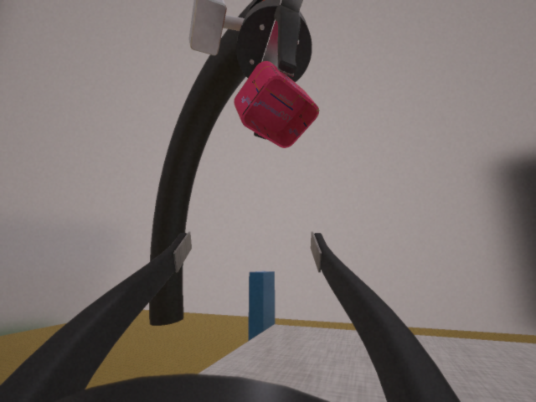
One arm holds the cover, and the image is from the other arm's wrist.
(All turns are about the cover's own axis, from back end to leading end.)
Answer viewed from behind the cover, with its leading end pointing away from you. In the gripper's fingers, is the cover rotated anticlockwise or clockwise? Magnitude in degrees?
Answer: 21° anticlockwise
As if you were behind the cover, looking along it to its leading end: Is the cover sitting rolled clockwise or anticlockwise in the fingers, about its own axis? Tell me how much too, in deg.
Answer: 21° anticlockwise
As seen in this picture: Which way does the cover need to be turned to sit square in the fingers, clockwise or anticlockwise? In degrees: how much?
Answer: 21° anticlockwise
